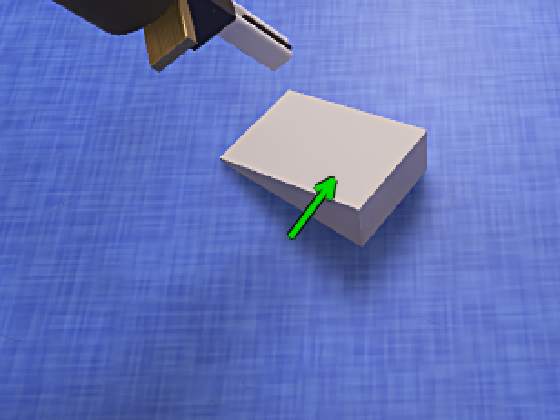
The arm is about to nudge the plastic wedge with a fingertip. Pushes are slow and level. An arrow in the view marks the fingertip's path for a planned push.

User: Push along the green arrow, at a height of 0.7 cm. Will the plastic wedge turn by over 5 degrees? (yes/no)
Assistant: no

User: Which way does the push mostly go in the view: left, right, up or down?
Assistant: up

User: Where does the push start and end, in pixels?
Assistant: From (291, 235) to (332, 181)
